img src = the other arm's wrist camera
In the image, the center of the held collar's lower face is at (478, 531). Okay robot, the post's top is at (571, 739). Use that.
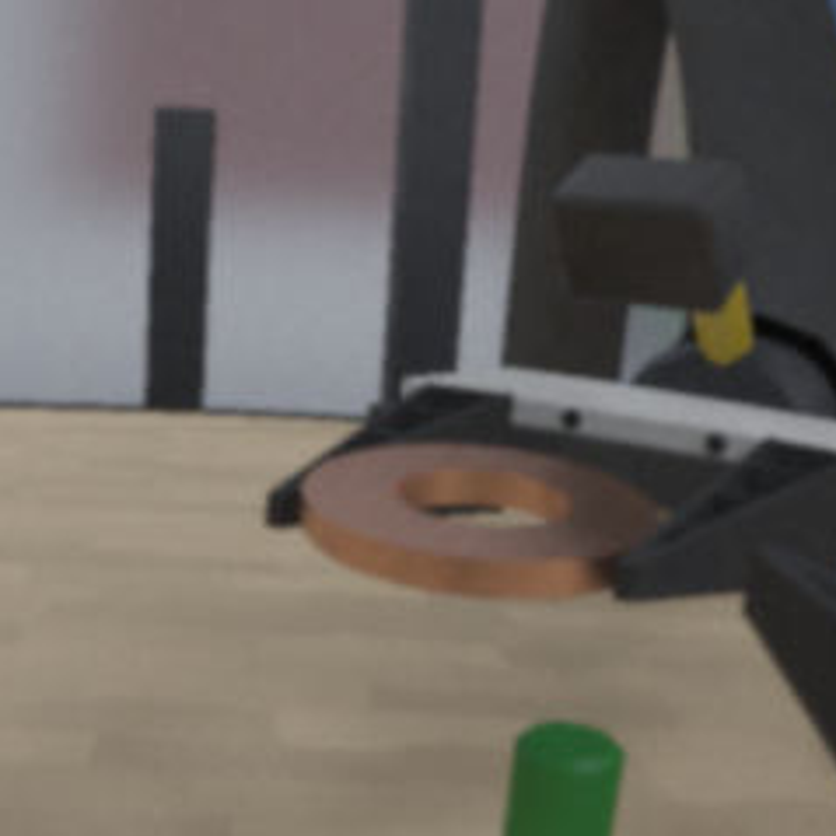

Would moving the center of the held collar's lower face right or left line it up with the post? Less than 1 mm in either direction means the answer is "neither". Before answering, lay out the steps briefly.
Lower end at (478, 531), post at (571, 739)
Gap along the axis ≈ 33.4 mm
Pushed straight on, it lands at (459, 718)
Its miss has a component of 113.4 px left
Scale that way ≈ 5.8 px/mm
Offset = 113.4 / 5.8 = 19.6 mm
Final answer: right
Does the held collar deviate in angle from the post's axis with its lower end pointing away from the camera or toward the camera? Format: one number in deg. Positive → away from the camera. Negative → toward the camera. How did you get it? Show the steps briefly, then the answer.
If it were straight, the held collar would be seen about 76° from end-on
It's seen about 71° from end-on
Its back end leans 76 - 71 = 5° toward the camera, so its lower end points away from the camera
Final answer: 5
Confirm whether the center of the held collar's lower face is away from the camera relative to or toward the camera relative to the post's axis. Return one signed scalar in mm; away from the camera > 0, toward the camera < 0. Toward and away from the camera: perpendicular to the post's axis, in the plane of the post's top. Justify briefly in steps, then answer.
Lower end at (478, 531), post at (571, 739)
Gap along the axis ≈ 33.4 mm
Pushed straight on, it lands at (459, 718)
Its miss has a component of 6.1 px away from the camera
Scale that way ≈ 2.18 px/mm
Offset = 6.1 / 2.18 = 2.8 mm
Final answer: 2.8
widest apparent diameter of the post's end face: 94 px
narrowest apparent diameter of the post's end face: 36 px
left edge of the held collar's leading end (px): (304, 513)
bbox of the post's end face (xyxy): [524, 720, 617, 758]
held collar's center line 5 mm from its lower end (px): (481, 503)
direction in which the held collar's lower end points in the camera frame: [-0.03, 0.88, 0.47]
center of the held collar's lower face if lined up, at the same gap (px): (596, 550)
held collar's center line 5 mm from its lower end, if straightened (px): (481, 502)
